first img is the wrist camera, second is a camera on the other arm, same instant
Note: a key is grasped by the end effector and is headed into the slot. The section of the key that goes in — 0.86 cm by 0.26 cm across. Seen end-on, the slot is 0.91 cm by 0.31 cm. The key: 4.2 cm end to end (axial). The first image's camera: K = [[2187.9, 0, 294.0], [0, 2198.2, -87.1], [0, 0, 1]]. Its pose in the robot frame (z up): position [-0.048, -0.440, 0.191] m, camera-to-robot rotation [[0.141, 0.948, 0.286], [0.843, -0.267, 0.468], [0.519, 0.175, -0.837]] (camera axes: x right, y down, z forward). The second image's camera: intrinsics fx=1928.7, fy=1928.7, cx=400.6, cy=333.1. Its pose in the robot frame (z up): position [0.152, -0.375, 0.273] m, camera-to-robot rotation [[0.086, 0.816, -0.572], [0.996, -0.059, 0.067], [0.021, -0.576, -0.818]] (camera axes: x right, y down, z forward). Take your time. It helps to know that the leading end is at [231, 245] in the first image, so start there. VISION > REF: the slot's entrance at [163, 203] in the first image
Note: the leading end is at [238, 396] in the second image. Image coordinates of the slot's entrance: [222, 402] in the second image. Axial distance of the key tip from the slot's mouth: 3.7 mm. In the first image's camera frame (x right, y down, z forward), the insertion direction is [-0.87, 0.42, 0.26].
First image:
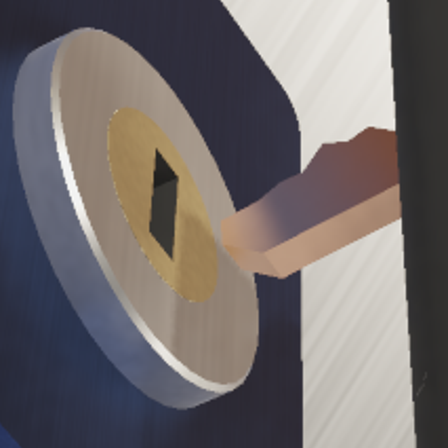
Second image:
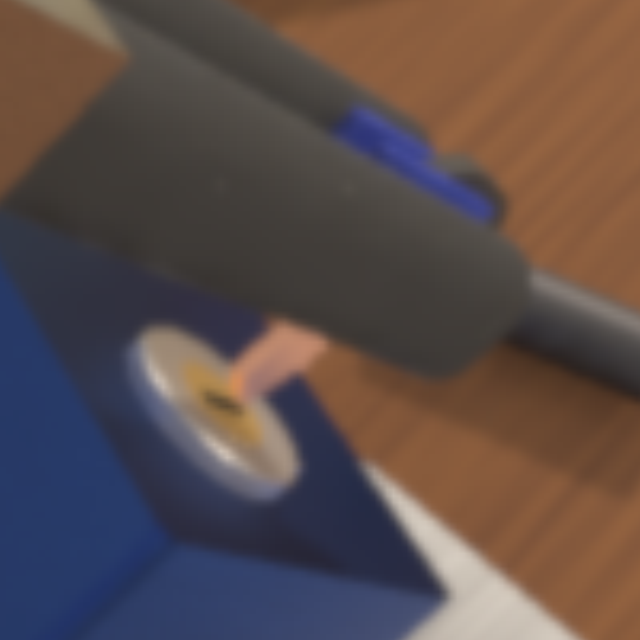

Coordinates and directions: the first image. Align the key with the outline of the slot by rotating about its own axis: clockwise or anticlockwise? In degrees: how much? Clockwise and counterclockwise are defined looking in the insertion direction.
0 degrees

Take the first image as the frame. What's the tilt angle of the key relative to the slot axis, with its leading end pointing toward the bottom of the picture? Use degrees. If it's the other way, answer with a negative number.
3

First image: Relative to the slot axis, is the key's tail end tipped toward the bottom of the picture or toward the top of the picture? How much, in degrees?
Up, 3 degrees

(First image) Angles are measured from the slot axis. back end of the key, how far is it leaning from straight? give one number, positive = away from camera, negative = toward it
+4°

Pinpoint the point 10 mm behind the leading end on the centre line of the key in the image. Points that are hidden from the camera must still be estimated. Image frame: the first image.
[357, 180]

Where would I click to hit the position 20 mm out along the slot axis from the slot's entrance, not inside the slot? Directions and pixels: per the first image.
[416, 88]

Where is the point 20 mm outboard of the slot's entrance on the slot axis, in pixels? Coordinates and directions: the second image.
[329, 298]

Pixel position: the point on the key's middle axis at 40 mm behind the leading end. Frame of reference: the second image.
[472, 187]

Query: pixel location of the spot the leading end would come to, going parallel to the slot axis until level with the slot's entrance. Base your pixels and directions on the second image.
[218, 415]

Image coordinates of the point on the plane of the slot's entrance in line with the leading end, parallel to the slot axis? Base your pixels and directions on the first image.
[184, 265]

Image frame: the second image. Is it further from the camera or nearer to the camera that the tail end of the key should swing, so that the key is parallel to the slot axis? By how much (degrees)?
Nearer, 4 degrees

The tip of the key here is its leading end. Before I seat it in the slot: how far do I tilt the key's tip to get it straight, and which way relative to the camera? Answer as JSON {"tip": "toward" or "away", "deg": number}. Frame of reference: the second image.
{"tip": "away", "deg": 4}
